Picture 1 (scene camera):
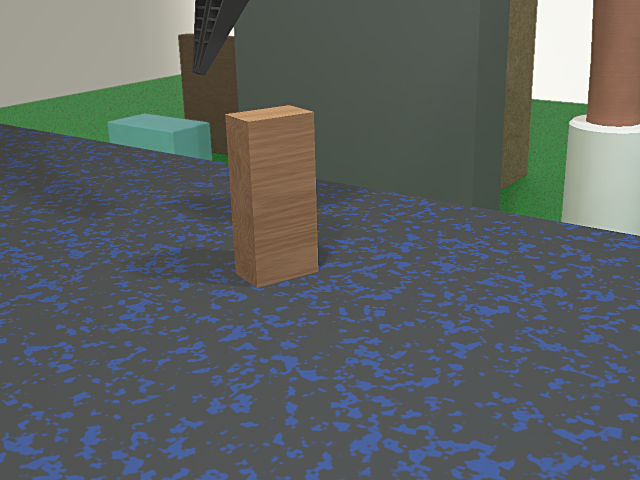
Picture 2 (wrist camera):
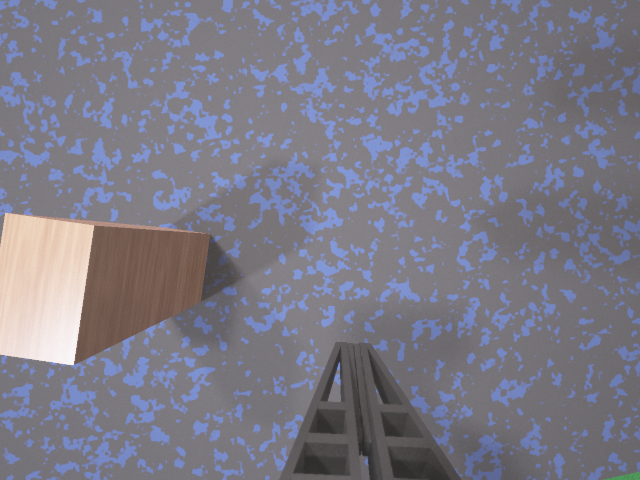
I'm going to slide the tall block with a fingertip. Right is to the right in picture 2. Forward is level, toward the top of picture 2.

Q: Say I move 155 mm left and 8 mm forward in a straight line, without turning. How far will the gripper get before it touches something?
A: All the way
